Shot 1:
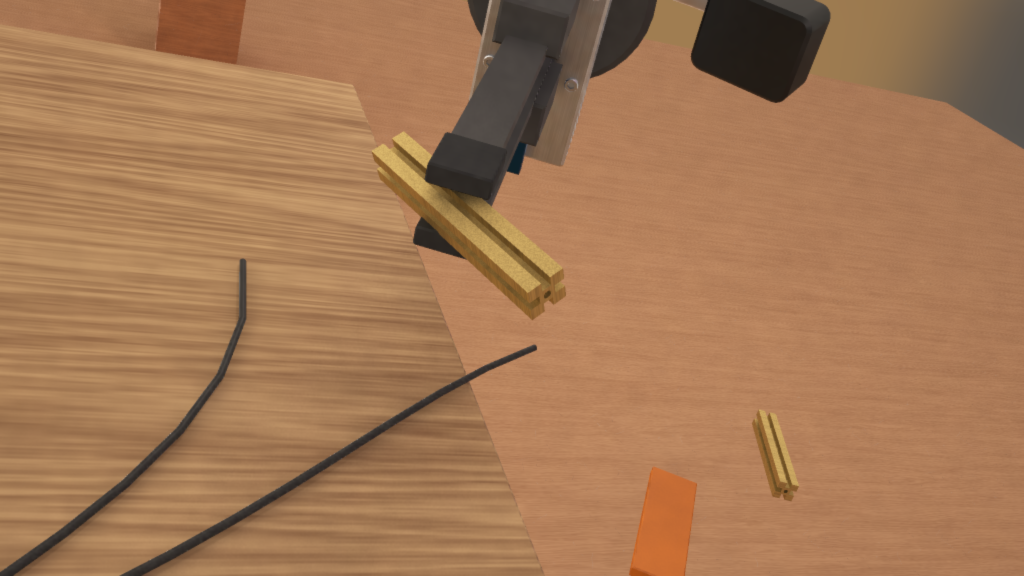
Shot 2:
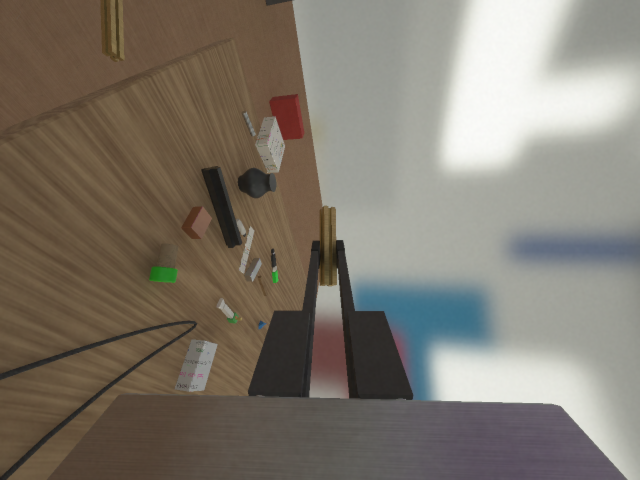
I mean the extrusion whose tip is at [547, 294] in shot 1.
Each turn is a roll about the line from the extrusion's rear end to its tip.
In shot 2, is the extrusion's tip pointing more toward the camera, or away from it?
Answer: Away
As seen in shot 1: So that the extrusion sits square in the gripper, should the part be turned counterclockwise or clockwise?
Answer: Clockwise
